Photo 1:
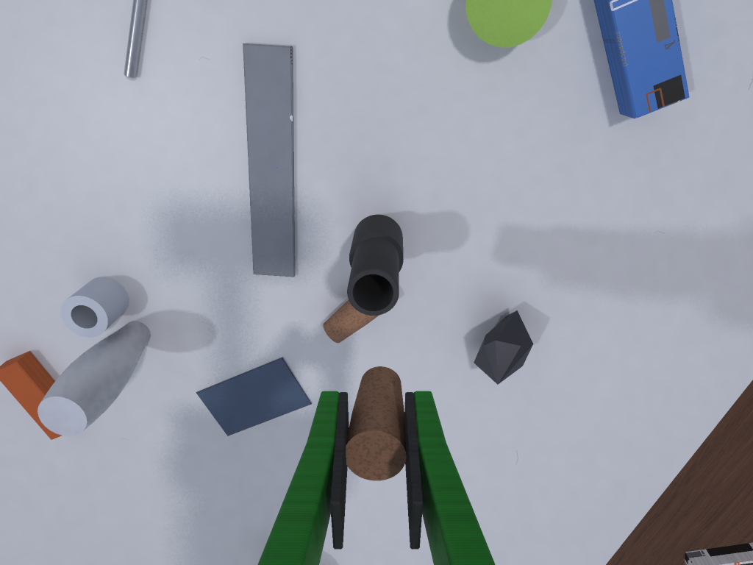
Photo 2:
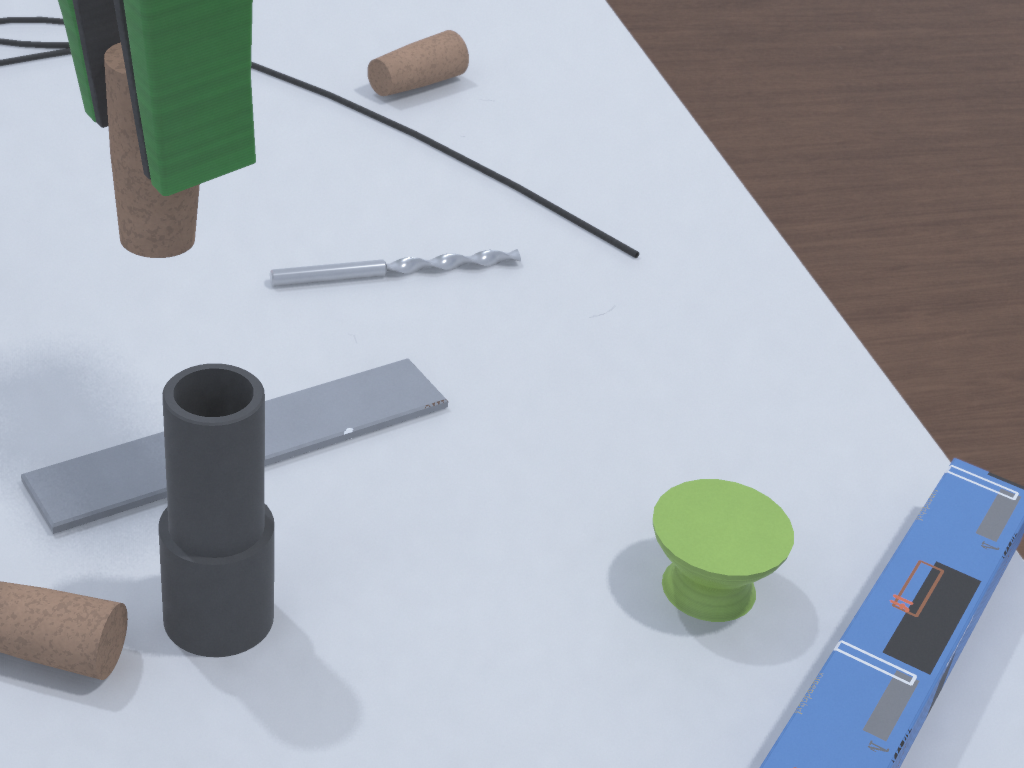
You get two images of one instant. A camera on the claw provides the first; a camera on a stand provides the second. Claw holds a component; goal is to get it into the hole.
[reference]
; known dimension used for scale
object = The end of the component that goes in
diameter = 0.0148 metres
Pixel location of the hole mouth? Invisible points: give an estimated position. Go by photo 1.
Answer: [373, 293]

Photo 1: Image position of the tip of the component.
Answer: [380, 383]

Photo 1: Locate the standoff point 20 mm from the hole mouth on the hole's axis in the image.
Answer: [370, 318]

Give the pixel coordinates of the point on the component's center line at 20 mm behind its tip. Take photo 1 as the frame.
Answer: [377, 423]

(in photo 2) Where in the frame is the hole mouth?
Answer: [213, 392]

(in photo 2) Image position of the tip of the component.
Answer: [157, 239]

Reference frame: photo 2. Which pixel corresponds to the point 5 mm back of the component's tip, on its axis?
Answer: [157, 213]

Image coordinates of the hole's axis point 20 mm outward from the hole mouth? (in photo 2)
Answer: [211, 306]

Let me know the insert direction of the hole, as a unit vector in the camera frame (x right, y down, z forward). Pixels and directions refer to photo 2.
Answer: [-0.09, 0.79, 0.60]

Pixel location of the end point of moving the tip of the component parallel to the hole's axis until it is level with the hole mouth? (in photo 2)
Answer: [166, 423]

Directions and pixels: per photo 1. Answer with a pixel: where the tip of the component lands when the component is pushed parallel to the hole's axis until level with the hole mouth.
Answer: [383, 321]

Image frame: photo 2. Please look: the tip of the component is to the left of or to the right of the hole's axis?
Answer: left

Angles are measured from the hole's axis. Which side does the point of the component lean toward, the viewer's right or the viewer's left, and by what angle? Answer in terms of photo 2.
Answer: The viewer's left, 2°

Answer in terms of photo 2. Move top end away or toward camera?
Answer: toward

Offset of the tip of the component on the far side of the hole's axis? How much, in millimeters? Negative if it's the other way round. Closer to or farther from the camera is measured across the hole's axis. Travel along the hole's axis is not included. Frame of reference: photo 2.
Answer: -8.9

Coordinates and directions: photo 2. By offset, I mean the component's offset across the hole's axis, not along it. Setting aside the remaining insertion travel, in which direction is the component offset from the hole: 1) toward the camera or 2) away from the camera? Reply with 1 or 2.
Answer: 1

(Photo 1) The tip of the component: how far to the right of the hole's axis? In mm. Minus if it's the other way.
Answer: 4.8

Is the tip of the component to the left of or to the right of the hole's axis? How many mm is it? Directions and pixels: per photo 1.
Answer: 4.8 mm right
